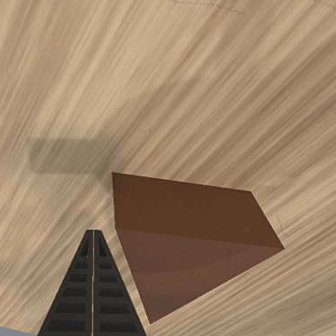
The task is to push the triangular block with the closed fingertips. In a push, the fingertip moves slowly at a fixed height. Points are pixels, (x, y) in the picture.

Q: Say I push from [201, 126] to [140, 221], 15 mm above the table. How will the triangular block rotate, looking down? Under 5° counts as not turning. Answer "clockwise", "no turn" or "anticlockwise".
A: anticlockwise
